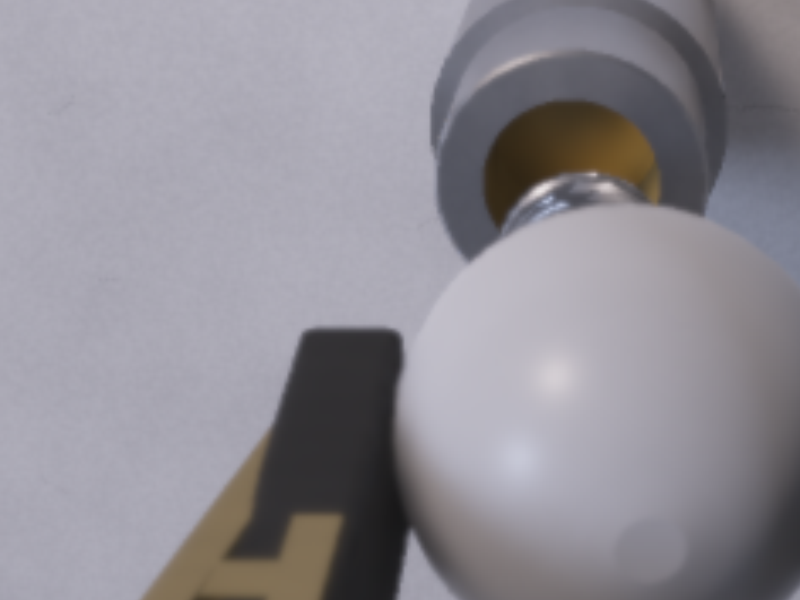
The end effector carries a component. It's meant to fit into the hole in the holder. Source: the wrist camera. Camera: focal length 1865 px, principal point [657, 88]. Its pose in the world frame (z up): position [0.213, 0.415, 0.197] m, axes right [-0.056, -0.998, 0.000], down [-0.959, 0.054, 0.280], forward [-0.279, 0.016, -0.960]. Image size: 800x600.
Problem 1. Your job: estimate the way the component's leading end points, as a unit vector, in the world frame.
[0.01, 0.12, -0.99]
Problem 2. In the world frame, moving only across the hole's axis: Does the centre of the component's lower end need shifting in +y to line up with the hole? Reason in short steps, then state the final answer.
Move right ≈ -1.7 mm, along [-0.18, -0.98, 0.00]
Move away from the camera ≈ -2.8 mm, along [-0.98, 0.18, 0.00]
y: -1.7 × -0.98 + -2.8 × 0.18 = 1.2 mm
Answer: yes
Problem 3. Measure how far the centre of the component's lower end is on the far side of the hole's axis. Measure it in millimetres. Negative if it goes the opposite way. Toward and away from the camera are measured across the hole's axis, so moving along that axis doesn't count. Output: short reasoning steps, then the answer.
Leading end at [583, 251], hole at [571, 184]
Gap along the axis ≈ 7.5 mm
Pushed straight in, it lands at [587, 218]
Its miss has a component of 32.2 px away from the camera
Scale that way ≈ 11.48 px/mm
Offset = 32.2 / 11.48 = 2.8 mm
Answer: 2.8
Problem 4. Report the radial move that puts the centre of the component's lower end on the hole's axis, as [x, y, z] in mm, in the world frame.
[3.1, 1.1, 0.0]
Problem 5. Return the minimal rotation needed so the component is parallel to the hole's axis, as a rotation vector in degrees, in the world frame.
[-7, 1, 0]
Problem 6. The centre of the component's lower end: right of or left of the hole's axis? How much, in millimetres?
right, 1.7 mm
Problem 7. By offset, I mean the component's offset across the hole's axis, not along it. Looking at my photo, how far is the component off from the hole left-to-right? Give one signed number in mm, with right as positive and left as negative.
+1.7 mm
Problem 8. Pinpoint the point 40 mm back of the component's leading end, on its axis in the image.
[640, 503]
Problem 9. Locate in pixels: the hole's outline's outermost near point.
[581, 99]
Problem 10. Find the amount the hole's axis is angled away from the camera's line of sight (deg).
19 degrees
